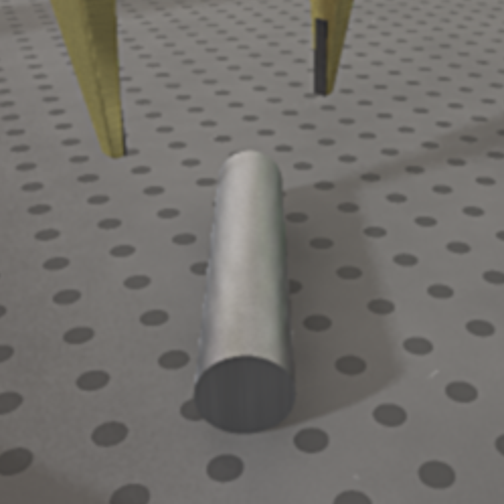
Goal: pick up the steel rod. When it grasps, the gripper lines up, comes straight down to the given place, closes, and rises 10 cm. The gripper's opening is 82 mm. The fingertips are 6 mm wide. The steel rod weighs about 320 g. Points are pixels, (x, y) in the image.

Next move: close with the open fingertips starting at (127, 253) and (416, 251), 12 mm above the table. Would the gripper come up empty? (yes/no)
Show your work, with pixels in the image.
Way in: clear.
The fingers overlap it by 10 mm from their tips.
Width at the pads: 21 mm
Once gripped, the pads press on it about 5° from head-on.
Weight: about 320 g
Center of mass: (248, 263), 4 mm horizontally from the middle of where it's gripped
The pads can hold that.
Answer: no
